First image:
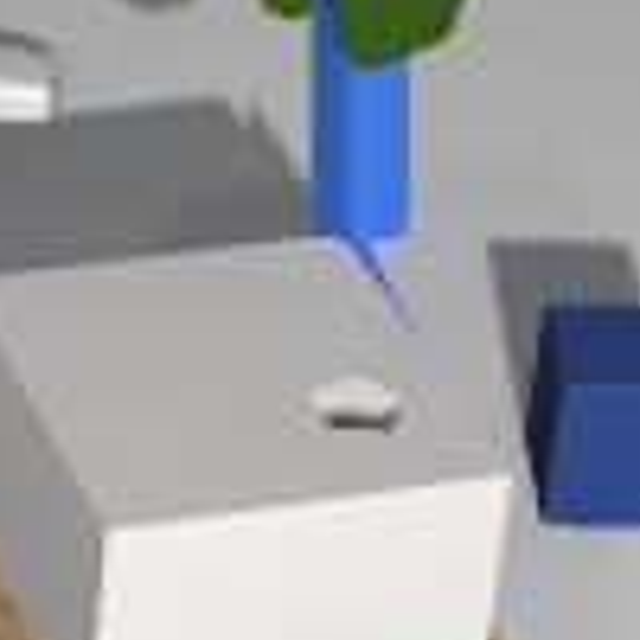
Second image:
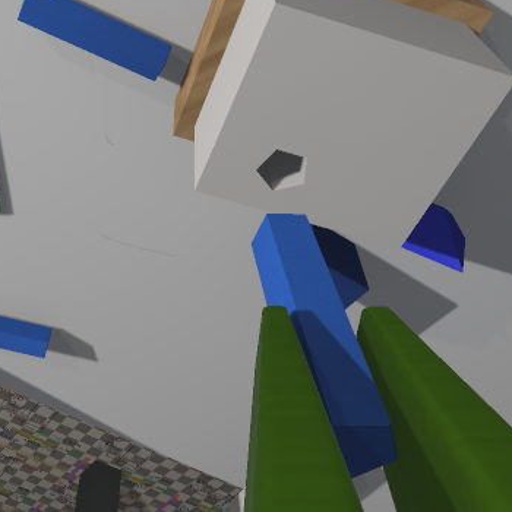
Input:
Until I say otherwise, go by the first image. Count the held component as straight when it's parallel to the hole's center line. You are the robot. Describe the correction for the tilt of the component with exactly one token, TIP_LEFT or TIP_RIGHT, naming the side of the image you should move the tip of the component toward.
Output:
TIP_LEFT
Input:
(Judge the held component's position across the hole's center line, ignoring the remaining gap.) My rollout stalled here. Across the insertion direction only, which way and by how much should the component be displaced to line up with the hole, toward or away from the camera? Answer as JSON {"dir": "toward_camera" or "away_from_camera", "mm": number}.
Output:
{"dir": "away_from_camera", "mm": 8.1}
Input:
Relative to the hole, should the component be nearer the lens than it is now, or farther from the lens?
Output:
Farther
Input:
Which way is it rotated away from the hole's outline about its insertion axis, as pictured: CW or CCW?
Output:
CCW
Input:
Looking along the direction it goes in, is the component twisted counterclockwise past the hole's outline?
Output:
Yes.
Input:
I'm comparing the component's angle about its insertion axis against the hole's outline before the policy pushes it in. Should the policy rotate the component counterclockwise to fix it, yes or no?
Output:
No.
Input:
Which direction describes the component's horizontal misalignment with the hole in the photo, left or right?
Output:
Left
